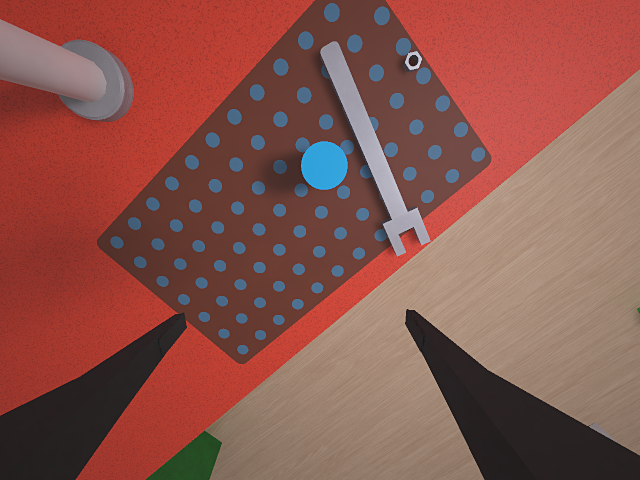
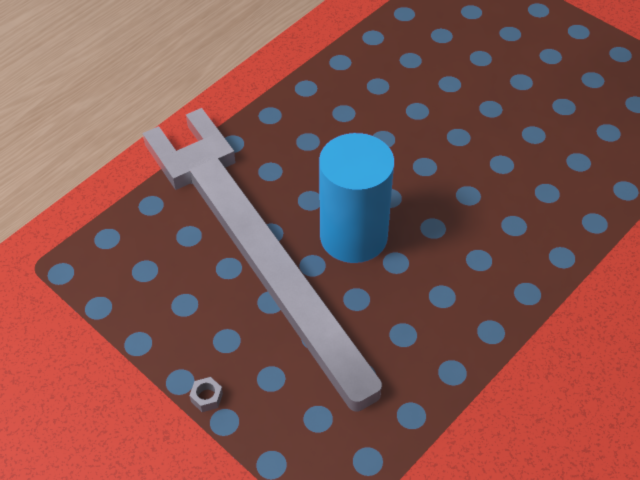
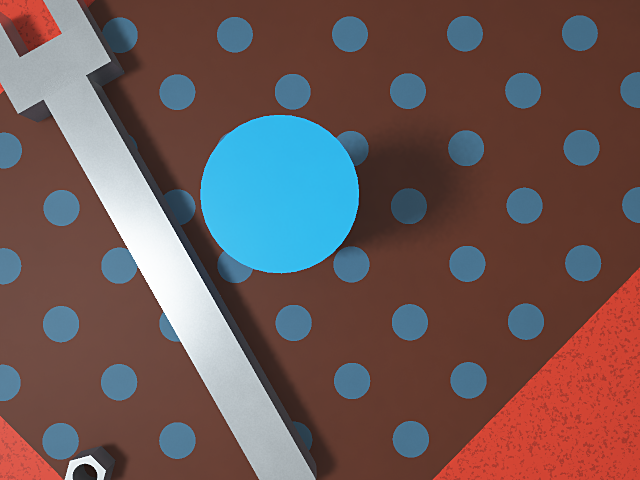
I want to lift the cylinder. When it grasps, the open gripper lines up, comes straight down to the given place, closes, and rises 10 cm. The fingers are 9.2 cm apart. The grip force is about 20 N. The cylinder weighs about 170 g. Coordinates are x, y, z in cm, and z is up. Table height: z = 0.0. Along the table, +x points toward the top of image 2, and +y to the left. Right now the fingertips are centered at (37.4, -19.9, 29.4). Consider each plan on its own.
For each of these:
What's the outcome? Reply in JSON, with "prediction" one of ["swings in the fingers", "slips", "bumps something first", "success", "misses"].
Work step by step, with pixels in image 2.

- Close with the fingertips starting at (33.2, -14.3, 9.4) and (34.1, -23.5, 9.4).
Open fingertips: (292, 132) and (421, 122)
Their height above the table: 9.4 cm
Way in: clear.
Between the pads: nothing. They close 0.7 cm short of it.
Answer: {"prediction": "misses"}

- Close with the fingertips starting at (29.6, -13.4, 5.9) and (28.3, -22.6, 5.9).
Open fingertips: (281, 203) and (410, 217)
Their height above the table: 5.9 cm
Way in: clear.
The fingers overlap it by 2.8 cm from their tips.
They meet a corner or a slope.
That's too steep for friction to hold.
Answer: {"prediction": "slips"}
